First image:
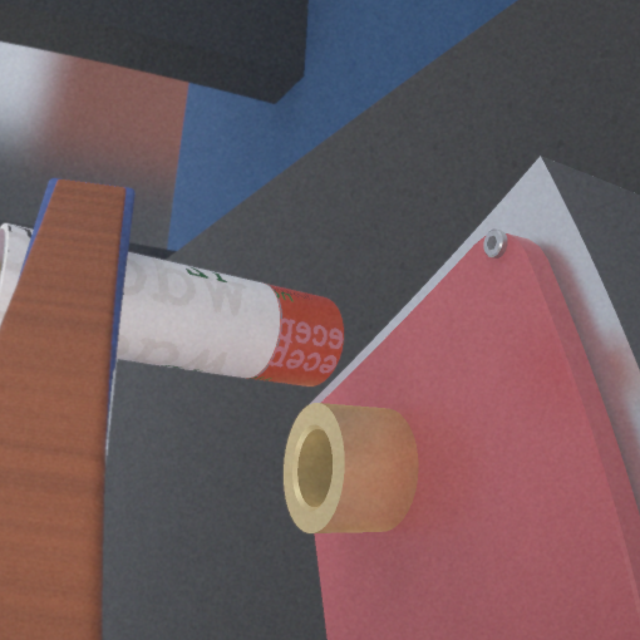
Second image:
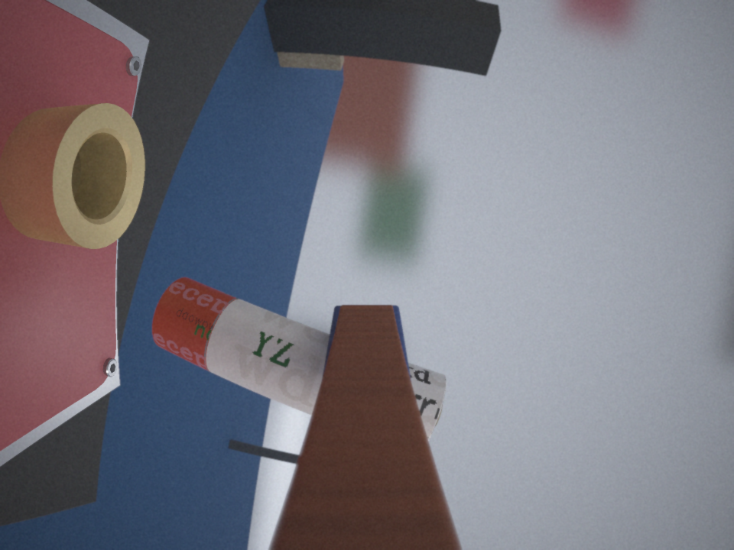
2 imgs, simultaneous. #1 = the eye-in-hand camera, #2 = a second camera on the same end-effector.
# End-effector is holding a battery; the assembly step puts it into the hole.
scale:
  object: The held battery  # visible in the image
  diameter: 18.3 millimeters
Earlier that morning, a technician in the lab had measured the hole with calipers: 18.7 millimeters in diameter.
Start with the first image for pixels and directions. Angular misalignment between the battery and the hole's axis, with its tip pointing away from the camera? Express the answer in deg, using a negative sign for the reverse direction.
11.1
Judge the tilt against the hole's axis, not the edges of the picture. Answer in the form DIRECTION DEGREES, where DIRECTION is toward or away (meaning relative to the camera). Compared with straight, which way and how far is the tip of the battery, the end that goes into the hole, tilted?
away 11.1
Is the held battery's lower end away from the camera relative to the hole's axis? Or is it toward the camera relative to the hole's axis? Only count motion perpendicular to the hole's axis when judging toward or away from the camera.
toward
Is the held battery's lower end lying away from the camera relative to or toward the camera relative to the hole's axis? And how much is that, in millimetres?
20 mm toward
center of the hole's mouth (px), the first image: [311, 467]
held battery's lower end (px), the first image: [315, 341]
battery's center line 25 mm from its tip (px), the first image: [208, 321]
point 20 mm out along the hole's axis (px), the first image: [231, 463]
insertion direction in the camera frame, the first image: [0.93, 0.16, 0.32]
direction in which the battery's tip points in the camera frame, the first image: [0.85, 0.21, 0.49]
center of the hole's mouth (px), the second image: [104, 176]
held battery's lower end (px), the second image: [173, 312]
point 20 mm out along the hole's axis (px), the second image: [180, 181]
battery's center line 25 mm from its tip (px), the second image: [263, 351]
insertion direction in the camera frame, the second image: [-0.99, -0.15, 0.04]
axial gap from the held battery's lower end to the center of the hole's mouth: 12 mm
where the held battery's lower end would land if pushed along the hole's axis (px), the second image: [134, 303]
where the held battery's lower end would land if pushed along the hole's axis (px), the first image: [366, 348]
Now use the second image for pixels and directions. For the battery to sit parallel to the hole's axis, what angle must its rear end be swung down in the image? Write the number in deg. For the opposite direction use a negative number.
-10.8
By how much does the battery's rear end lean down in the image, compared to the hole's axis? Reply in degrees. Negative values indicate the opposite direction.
10.8
